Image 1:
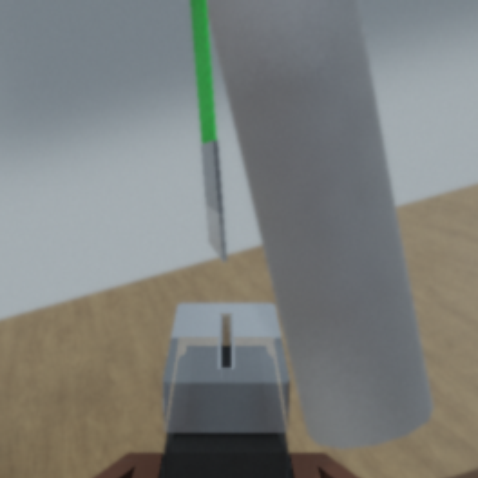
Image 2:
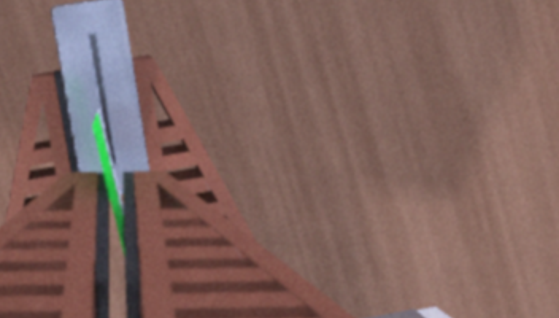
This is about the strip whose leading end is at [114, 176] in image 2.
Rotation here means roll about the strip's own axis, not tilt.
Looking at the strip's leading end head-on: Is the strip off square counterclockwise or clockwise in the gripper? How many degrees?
Clockwise, 13°
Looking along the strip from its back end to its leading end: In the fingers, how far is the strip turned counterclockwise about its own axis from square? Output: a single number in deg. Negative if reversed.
13
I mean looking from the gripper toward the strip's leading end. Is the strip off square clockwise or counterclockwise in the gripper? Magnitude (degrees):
Counterclockwise, 13°
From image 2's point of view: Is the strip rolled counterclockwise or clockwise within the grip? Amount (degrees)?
Counterclockwise, 13°
